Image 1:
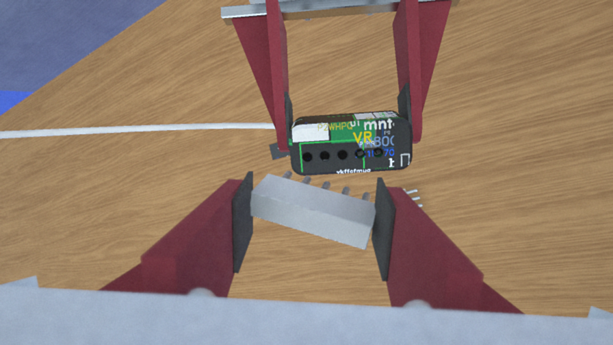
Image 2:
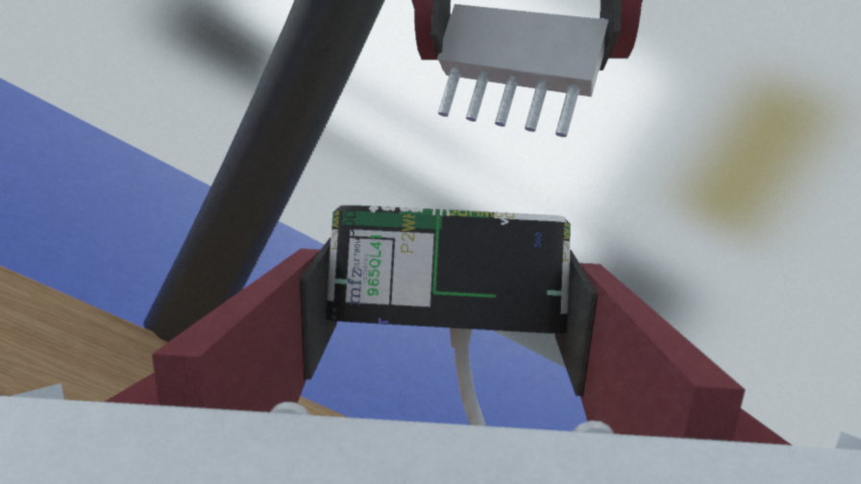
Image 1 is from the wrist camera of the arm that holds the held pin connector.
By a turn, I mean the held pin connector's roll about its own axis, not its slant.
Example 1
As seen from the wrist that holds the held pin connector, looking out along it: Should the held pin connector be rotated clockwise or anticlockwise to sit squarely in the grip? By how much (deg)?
anticlockwise, 8.0°
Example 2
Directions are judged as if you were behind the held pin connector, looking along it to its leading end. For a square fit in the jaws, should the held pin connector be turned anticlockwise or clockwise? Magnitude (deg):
anticlockwise, 8.0°
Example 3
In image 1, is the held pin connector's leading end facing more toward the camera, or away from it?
away
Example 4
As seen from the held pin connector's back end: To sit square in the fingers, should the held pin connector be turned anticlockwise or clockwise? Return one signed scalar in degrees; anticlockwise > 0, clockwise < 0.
8.0
